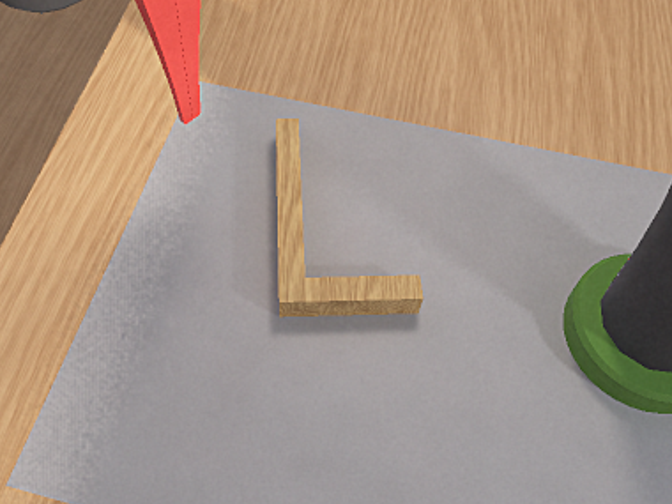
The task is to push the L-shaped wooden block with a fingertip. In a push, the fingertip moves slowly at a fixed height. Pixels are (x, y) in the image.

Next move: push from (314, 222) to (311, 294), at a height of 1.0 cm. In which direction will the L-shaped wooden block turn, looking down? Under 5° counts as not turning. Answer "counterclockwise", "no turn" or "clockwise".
no turn
